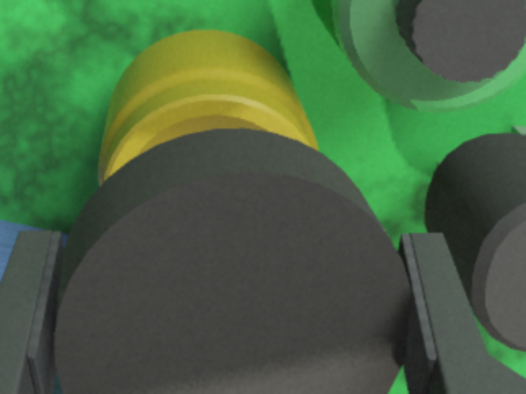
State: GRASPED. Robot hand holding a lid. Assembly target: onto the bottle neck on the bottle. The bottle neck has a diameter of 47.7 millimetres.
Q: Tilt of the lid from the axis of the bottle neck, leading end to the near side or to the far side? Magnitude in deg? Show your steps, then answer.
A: Leading end at (223, 277)
10 mm back along its center line: (232, 313)
If it were straight, that would be at (227, 312)
The difference has a component of 2.3 px to the far side
At about 5.68 px/mm, that's 2.3 / 5.68 = 0.4 mm
Its rear end leans asin(0.4 / 10) = 2° that way, so its leading end points to the near side
=> Near side, 2°
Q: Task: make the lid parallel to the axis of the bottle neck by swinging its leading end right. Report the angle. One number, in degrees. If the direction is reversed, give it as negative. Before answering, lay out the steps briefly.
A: Leading end at (223, 277)
10 mm back along its center line: (232, 313)
If it were straight, that would be at (227, 312)
The difference has a component of 4.7 px right
At about 6.43 px/mm, that's 4.7 / 6.43 = 0.7 mm
Its rear end leans asin(0.7 / 10) = 4° that way, so its leading end points left
=> 4
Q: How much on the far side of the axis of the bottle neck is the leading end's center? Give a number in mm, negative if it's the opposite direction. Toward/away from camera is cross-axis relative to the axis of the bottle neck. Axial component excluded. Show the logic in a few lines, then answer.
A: Leading end at (223, 277), bottle neck at (213, 200)
Gap along the axis ≈ 40.5 mm
Pushed straight on, it lands at (211, 173)
Its miss has a component of 26.7 px to the near side
Scale that way ≈ 4.29 px/mm
Offset = 26.7 / 4.29 = 6.2 mm
=> -6.2
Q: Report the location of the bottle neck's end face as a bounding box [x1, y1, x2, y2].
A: [106, 100, 318, 294]
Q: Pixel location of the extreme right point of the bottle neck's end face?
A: (318, 187)
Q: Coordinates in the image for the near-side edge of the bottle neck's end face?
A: (201, 100)
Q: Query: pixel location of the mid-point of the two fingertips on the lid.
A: (230, 262)
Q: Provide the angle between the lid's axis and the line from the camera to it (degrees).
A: 34°
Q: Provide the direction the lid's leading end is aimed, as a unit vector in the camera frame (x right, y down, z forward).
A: [-0.14, -0.27, 0.95]
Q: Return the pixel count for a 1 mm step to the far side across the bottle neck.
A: 4.3
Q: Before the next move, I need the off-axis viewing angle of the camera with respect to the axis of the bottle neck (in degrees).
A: 27°
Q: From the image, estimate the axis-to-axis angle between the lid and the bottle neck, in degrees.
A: 5°
